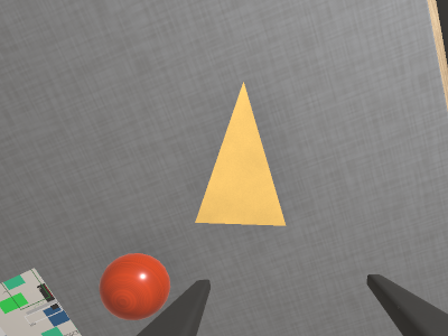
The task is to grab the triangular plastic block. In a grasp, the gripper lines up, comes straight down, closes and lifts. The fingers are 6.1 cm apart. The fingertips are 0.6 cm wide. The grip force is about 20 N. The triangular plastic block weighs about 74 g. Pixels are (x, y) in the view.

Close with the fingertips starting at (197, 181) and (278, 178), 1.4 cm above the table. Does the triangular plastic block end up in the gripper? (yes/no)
yes
